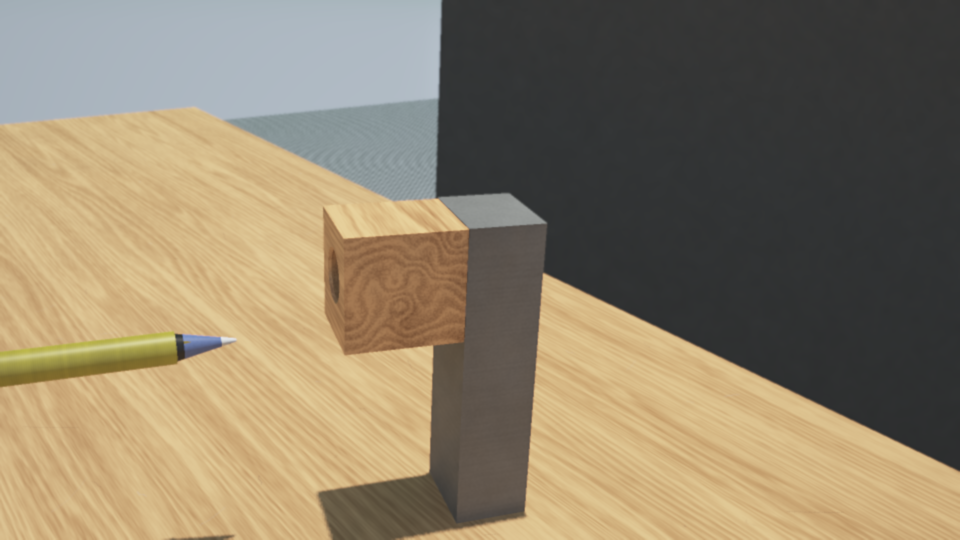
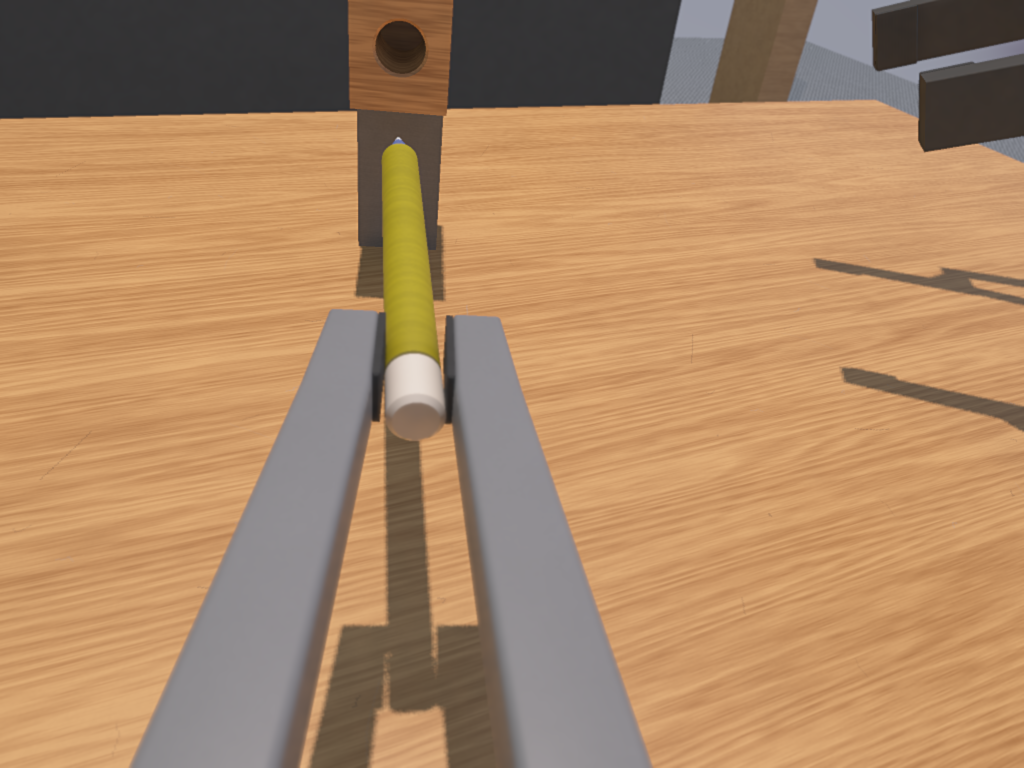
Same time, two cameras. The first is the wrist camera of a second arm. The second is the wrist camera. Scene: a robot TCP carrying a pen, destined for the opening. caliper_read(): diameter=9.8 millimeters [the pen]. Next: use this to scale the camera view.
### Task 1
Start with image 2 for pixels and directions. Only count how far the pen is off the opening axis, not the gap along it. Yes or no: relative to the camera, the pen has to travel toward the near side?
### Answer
Yes
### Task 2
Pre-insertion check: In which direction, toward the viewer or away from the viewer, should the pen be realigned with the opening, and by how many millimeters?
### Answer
Toward the viewer, 18.1 mm
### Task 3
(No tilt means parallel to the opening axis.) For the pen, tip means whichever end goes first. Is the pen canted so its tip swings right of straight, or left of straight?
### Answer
Left
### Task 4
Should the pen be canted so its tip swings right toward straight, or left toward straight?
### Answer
Right
